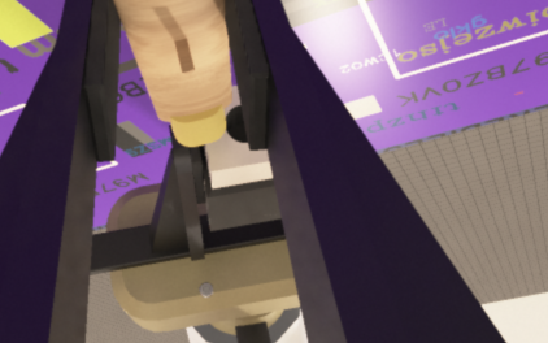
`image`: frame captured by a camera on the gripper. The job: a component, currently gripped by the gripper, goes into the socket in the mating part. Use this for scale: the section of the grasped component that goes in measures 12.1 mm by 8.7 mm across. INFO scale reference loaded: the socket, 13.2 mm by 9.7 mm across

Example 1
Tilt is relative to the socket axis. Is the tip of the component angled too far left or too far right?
Too far right
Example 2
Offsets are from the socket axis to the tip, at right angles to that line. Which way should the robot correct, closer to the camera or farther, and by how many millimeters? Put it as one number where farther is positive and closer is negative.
+2.6 mm
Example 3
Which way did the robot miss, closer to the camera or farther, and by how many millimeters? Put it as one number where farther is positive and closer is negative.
-2.6 mm
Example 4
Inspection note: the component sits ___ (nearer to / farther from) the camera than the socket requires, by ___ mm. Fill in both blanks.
Nearer to, 2.6 mm
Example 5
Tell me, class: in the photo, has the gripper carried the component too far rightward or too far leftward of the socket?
It has carried it too far leftward.
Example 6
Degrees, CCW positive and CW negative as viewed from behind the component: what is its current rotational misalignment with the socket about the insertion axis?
3°
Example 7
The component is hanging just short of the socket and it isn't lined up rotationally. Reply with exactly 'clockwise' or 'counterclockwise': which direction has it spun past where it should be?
counterclockwise
